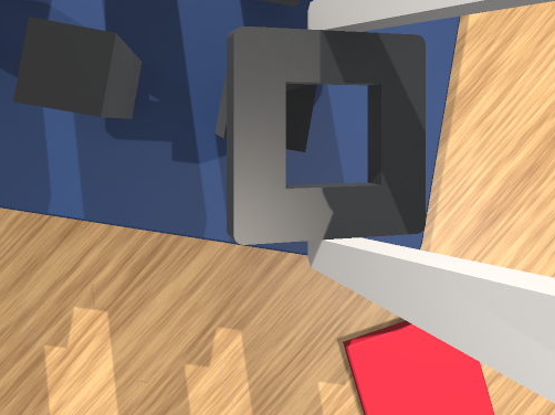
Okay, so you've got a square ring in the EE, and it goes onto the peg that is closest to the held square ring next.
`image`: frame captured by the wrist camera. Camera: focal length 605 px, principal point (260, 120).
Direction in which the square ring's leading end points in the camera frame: [-0.30, 0.00, 0.95]
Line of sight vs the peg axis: 7°

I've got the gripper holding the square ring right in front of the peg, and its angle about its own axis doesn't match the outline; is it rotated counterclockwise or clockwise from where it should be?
It's rotated 10° counterclockwise from where it should be.
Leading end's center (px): (322, 134)
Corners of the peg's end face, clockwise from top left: (238, 55), (319, 71), (305, 152), (223, 138)

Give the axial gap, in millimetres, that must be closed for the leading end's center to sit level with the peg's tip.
Unclear from nearly end-on: roughly 0 to 13 mm. A side view would settle it.
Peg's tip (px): (271, 104)
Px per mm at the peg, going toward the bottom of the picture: 4.7

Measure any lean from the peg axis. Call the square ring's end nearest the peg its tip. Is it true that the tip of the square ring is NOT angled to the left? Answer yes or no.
no
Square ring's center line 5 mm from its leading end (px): (332, 134)

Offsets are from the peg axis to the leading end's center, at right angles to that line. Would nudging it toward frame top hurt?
No

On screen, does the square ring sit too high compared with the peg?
No
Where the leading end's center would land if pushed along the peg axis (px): (317, 133)

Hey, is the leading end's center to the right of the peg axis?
Yes

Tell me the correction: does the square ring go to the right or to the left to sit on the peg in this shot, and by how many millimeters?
To the left, 10.0 millimeters

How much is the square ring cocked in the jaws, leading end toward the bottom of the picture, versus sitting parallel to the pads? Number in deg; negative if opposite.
0
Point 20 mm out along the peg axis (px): (285, 101)
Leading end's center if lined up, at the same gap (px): (275, 103)
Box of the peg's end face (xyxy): [223, 55, 319, 152]
